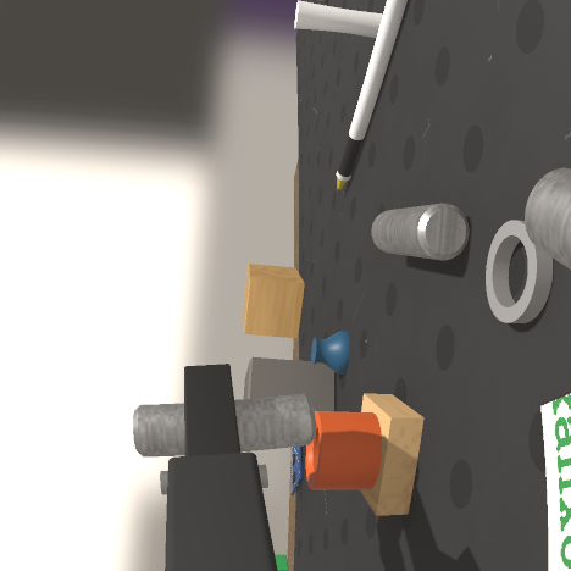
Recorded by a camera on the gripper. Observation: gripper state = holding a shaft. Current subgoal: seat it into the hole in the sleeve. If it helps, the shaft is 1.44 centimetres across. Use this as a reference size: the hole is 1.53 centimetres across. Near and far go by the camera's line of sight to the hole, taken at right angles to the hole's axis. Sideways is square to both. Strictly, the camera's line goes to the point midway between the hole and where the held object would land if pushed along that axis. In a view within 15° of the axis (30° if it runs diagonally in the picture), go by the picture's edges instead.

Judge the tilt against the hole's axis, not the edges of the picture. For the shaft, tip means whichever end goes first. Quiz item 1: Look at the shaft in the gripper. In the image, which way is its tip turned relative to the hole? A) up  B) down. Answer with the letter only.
A

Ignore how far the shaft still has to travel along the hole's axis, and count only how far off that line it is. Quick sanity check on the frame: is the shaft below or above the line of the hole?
Above

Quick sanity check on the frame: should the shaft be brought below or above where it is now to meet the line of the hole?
Below

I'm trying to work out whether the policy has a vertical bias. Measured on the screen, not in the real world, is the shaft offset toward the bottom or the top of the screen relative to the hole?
Top

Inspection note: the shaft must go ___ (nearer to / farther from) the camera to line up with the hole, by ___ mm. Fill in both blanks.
Farther from, 22.8 mm
